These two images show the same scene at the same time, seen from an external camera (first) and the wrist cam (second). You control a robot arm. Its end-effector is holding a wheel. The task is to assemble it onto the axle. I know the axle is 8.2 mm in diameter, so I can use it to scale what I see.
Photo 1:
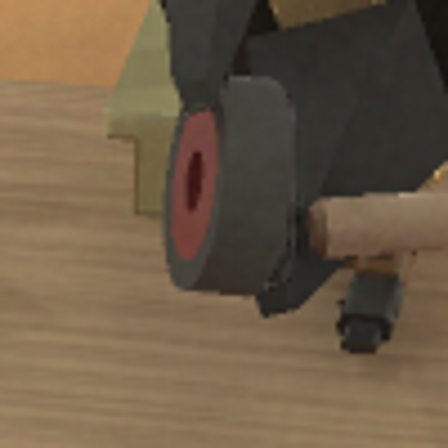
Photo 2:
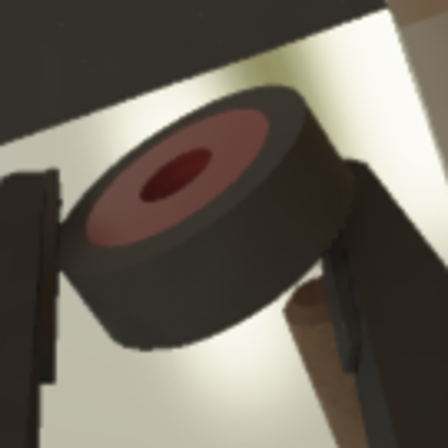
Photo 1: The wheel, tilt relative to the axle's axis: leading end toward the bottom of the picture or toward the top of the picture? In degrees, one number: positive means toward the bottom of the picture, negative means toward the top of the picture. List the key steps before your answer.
Leading end at [266, 189]
10 mm back along its center line: [196, 181]
If it were straight, that would be at [194, 194]
The difference has a component of 12.5 px toward the top of the picture
At about 7.32 px/mm, that's 12.5 / 7.32 = 1.7 mm
Its tail end leans asin(1.7 / 10) = 10° that way, so its leading end points toward the bottom of the picture
Final answer: 10
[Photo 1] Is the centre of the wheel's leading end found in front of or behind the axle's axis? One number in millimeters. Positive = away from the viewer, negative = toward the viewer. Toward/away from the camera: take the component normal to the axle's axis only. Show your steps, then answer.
Photo 1: leading end at [266, 189], axle at [311, 229]
Photo 2: leading end at [228, 251], axle at [315, 290]
Let g be the gap along the axis, d the offset away from photo 1's camera, and s the offset downward in photo 1
s ≈ -5.9 mm
In photo 1 it looks 5.9 mm out along the axis: 0.98 g + 0.21 d = 5.9
In photo 2 it looks 6.7 mm out along the axis: 0.86 g - 0.49 d + 0.18 s = 6.7
Solving: g = 6.8 mm, d = -3.8 mm
Final answer: -3.8
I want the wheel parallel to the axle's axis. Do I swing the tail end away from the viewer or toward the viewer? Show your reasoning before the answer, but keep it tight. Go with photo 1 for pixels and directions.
If it were straight, the wheel would be seen about 78° from end-on
It's seen about 74° from end-on
Its tail end leans 78 - 74 = 4° toward the viewer, so its leading end points away from the viewer
Final answer: away
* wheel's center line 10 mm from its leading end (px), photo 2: [177, 177]
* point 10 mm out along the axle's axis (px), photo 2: [283, 209]
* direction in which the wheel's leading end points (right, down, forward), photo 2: [0.55, 0.80, 0.26]
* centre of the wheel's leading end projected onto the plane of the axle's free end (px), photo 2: [251, 305]
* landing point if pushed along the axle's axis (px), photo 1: [314, 186]
